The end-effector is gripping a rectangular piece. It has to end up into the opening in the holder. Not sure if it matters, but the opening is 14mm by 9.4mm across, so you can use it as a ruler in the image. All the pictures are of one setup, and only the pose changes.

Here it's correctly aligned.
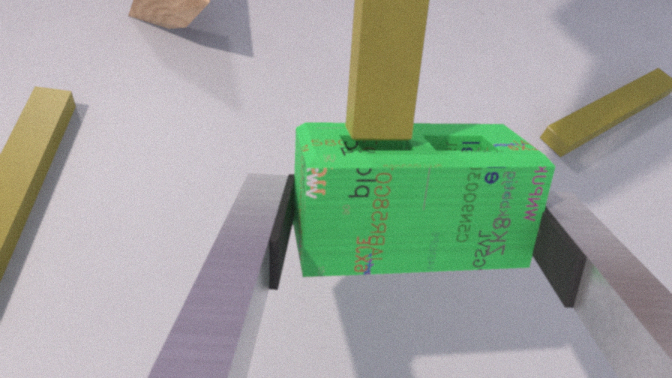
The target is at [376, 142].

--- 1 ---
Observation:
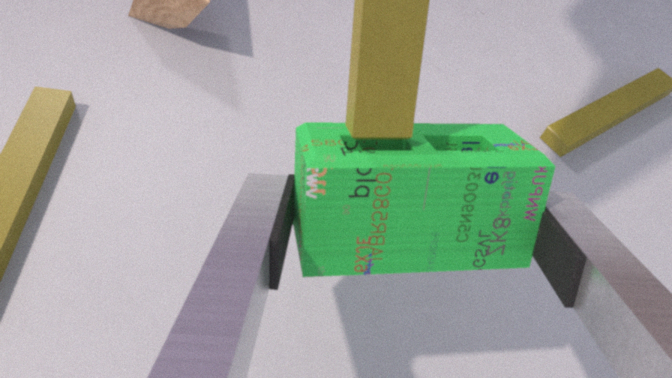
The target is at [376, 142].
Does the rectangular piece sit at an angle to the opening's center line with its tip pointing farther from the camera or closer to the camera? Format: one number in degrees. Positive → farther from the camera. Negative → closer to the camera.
0.0
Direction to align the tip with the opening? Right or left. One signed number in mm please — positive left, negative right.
0
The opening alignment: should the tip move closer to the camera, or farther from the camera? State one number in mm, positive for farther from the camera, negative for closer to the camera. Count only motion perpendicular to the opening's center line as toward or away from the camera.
0
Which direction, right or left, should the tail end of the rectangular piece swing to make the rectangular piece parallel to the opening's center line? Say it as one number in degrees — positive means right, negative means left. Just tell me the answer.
0.0
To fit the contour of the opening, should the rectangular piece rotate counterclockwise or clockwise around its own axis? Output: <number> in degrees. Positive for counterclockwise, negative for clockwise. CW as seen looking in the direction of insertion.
-0.4
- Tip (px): [377, 133]
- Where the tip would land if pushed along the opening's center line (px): [376, 142]
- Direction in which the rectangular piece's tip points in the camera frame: [-0.06, 0.90, 0.43]

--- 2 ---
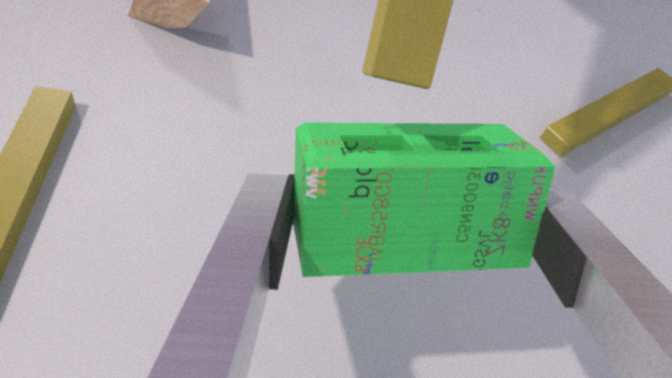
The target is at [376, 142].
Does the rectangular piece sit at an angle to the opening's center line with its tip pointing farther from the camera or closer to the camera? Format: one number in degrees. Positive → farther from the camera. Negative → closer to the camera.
-12.5
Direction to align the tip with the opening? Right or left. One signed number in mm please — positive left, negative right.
2
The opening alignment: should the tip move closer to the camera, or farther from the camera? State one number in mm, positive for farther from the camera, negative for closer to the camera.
-1
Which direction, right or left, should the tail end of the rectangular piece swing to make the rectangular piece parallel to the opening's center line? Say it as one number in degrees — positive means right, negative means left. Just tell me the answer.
-7.8
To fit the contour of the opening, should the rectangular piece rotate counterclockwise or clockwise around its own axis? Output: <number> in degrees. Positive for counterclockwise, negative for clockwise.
-0.8
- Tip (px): [394, 81]
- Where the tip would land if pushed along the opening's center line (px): [388, 142]
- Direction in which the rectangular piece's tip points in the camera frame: [-0.22, 0.95, 0.23]

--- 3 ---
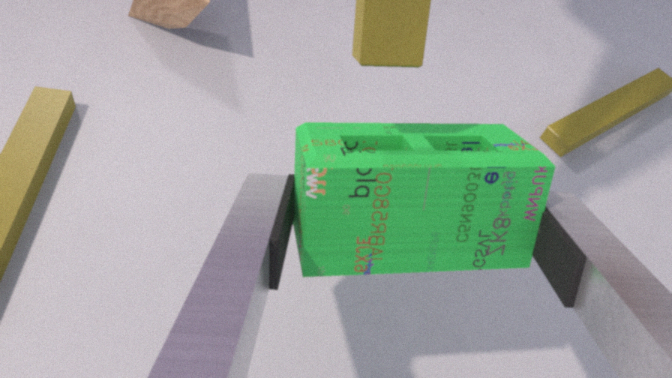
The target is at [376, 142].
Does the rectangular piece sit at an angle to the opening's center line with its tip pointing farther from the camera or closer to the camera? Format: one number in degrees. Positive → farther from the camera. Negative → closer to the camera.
-0.1
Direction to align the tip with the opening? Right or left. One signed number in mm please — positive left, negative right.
0
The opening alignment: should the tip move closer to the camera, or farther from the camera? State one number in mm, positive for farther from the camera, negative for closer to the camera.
0
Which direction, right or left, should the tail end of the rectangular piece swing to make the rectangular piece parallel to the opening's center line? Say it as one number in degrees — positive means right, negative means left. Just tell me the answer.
0.0
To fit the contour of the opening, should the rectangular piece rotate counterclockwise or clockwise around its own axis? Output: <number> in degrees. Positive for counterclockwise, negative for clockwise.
0.0
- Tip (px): [386, 63]
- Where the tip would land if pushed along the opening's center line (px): [378, 142]
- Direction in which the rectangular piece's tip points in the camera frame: [-0.06, 0.90, 0.42]

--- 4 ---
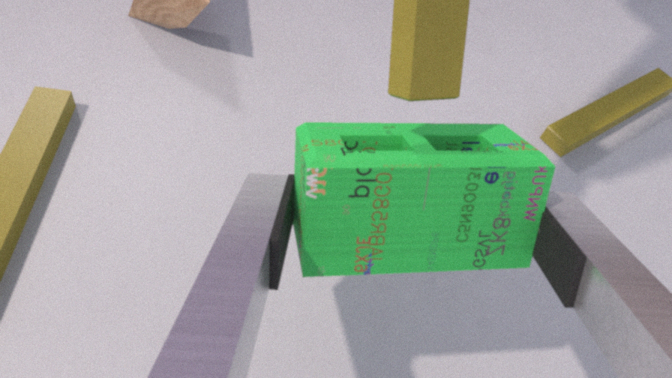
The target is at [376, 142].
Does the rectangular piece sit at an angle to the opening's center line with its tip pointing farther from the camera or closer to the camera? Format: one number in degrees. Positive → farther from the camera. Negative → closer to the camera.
-6.1
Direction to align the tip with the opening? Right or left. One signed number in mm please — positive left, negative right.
8
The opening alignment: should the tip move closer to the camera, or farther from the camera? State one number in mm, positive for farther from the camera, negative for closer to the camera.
-3
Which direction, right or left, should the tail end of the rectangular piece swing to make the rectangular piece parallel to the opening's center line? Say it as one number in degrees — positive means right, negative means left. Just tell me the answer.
2.5
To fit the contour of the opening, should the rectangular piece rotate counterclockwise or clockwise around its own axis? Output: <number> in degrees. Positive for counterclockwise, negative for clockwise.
-18.0
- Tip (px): [423, 97]
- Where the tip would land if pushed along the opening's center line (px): [417, 142]
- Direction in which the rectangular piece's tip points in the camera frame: [-0.03, 0.95, 0.32]

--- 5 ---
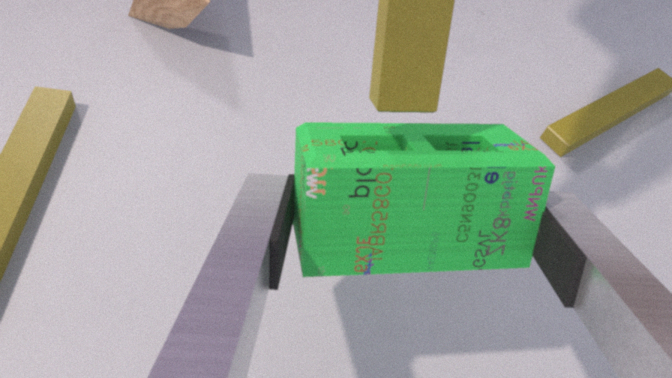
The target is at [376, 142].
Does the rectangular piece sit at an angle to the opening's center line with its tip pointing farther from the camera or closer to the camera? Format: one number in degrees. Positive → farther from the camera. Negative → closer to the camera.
2.2
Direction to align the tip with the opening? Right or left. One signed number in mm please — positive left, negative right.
4
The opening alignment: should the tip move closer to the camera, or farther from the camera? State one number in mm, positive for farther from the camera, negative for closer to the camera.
-1
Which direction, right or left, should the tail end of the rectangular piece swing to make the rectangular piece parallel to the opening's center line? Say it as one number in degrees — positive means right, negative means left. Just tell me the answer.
-0.5
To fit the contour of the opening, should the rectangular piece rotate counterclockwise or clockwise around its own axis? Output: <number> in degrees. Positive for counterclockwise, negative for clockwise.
0.6
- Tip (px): [401, 106]
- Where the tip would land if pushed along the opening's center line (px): [397, 141]
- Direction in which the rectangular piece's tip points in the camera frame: [-0.07, 0.89, 0.46]

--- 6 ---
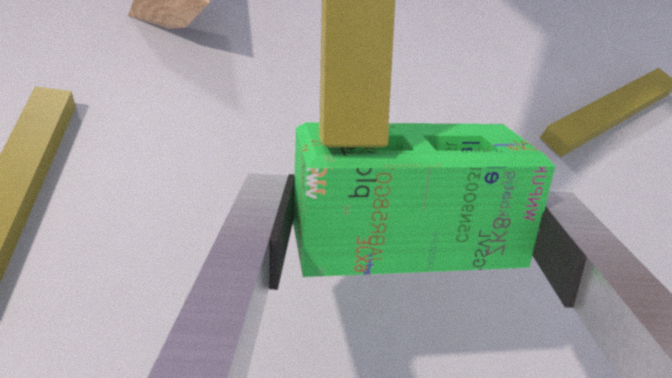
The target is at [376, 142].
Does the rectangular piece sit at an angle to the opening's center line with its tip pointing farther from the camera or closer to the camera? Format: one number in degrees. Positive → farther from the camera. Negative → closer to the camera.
-8.6
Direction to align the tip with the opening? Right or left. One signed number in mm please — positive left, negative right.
-5
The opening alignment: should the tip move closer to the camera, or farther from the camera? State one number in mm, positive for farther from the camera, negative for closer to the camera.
7
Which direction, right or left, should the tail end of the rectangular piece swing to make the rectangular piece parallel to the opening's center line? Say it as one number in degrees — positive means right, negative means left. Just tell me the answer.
2.7
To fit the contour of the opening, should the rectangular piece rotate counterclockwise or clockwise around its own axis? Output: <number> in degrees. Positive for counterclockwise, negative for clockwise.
2.0
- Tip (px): [352, 143]
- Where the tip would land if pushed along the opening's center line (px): [351, 152]
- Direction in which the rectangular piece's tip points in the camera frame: [-0.03, 0.96, 0.28]

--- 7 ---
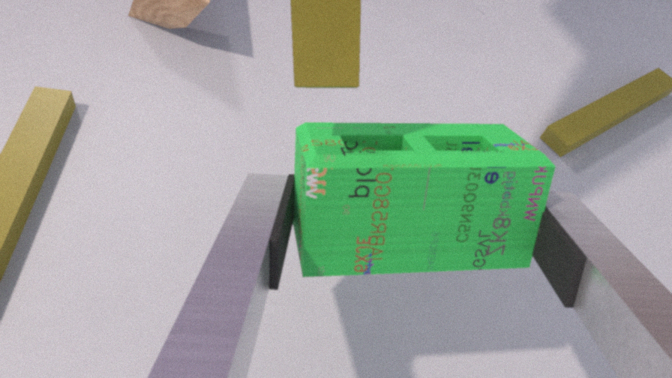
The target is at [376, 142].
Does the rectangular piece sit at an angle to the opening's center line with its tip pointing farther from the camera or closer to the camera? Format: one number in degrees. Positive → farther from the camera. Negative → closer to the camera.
5.2
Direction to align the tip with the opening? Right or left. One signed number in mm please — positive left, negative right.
-11
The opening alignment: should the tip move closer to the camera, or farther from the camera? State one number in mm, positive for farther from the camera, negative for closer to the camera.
3
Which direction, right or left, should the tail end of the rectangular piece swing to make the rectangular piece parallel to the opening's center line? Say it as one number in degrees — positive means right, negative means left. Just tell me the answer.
3.5
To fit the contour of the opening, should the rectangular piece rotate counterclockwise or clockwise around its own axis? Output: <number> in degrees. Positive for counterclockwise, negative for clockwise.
10.3
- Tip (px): [327, 82]
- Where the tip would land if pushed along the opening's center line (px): [324, 142]
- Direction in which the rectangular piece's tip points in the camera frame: [0.00, 0.86, 0.50]
